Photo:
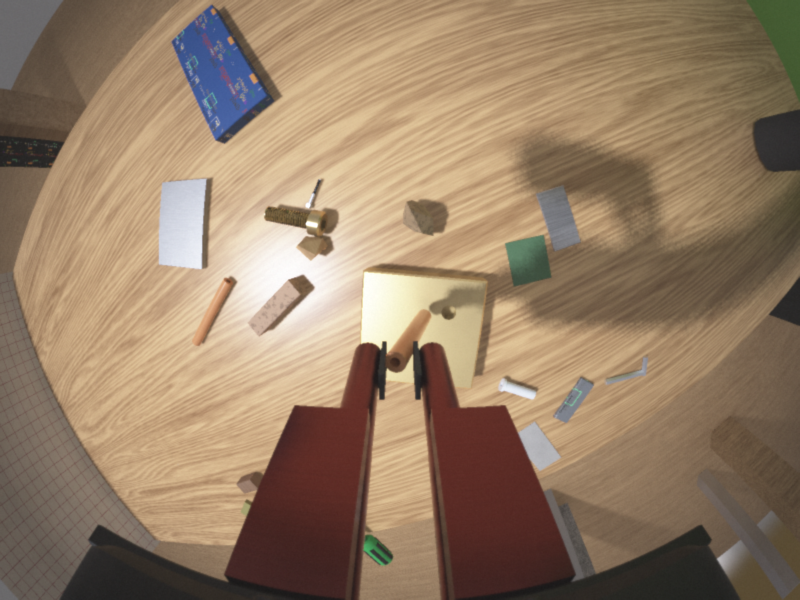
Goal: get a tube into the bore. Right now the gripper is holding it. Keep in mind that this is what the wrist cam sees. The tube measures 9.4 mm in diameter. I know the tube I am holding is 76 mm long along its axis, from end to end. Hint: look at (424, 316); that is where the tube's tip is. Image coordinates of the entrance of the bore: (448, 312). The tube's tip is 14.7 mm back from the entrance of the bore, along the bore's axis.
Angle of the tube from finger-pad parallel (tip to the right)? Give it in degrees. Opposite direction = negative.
13

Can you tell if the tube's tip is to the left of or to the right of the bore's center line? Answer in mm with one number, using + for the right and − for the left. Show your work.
Tip at (424, 316), bore at (448, 312)
Gap along the axis ≈ 14.7 mm
Pushed straight in, it lands at (424, 310)
Its miss has a component of 24.4 px to the left
Scale that way ≈ 1.49 px/mm
Offset = 24.4 / 1.49 = 16.4 mm
So: -16.4

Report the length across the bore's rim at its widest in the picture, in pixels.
15 px

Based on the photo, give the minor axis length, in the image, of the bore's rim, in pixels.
14 px

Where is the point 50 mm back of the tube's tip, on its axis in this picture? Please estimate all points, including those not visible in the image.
(408, 341)

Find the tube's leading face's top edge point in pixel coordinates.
(424, 309)

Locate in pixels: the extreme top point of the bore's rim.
(449, 305)

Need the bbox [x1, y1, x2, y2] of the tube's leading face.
[416, 309, 431, 323]

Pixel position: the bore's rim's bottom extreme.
(448, 319)

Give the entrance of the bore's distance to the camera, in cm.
21.4 cm

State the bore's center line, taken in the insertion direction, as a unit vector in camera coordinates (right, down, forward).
[0.09, -0.21, 0.97]

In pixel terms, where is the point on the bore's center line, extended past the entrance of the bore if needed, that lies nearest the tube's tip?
(450, 318)

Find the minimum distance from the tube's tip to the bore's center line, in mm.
16.4 mm
